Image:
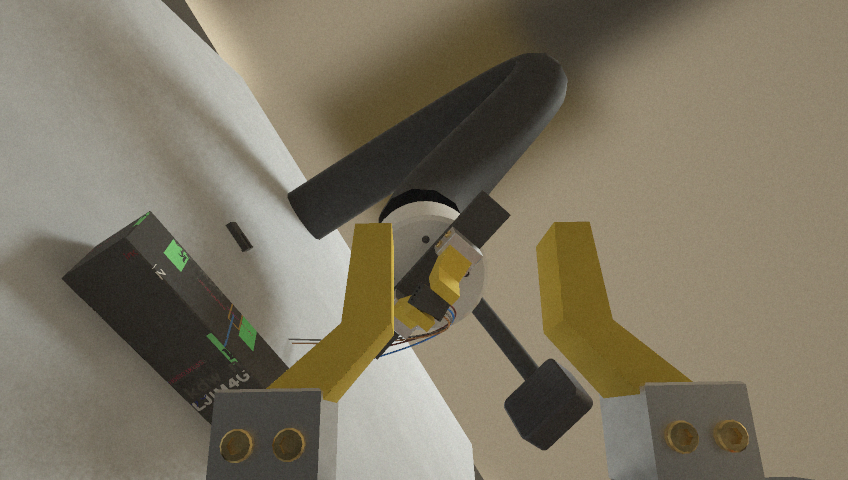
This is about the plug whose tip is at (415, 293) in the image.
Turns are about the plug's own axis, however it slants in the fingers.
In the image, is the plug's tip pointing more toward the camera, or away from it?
toward

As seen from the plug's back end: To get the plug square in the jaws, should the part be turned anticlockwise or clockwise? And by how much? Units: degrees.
17° anticlockwise

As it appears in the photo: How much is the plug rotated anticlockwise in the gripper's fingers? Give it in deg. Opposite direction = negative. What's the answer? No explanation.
17
